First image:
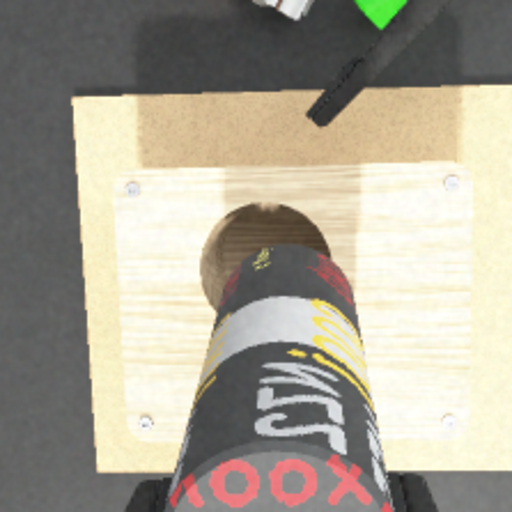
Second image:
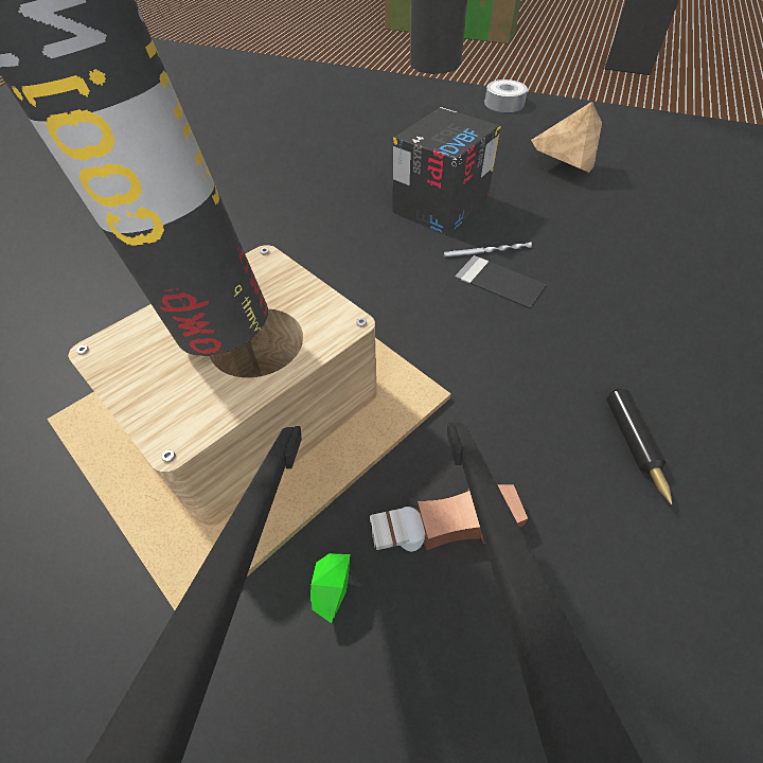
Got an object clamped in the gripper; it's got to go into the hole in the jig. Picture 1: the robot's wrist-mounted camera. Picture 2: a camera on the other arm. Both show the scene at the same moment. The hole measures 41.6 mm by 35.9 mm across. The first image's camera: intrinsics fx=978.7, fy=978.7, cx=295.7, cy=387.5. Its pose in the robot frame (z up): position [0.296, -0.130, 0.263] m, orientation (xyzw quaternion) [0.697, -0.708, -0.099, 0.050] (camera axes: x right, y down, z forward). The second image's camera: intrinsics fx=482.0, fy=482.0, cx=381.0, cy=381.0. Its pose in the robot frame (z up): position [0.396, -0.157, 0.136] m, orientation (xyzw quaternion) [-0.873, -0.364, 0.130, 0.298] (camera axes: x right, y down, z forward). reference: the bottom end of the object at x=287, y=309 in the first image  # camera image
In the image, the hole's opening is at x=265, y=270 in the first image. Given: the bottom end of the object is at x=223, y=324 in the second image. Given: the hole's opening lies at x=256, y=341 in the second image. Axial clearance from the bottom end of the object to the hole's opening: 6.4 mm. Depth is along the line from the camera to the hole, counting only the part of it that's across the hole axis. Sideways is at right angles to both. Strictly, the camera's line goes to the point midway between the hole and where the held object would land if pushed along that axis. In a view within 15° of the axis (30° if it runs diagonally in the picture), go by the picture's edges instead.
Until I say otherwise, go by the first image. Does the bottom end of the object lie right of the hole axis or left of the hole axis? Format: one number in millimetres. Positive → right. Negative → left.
+6.4
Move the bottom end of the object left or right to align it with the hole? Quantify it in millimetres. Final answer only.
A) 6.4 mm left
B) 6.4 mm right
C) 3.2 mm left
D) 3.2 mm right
A
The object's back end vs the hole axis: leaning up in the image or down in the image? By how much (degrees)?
9° down
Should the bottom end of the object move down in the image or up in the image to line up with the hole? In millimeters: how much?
9.6 mm up
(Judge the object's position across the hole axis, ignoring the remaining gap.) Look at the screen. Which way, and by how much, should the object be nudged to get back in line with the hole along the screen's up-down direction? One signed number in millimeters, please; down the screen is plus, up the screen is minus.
-9.6 mm
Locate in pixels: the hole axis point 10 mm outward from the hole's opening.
x=262, y=273
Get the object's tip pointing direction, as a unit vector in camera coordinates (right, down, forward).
[0.00, -0.36, 0.93]
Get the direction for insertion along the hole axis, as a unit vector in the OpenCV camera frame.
[0.07, -0.21, 0.98]
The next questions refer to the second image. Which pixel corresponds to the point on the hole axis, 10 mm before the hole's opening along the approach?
x=250, y=322
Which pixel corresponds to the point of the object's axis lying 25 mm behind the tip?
x=193, y=268
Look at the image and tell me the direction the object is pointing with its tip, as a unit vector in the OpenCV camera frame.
[0.17, 0.66, 0.73]
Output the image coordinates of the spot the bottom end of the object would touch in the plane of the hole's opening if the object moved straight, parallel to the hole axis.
x=228, y=336
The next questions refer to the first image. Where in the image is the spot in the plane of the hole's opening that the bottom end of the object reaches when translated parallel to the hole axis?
x=289, y=306
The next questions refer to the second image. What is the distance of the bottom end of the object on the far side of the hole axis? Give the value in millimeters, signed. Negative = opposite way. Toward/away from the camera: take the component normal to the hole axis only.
+6.9
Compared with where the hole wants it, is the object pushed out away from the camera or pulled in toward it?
Pushed out
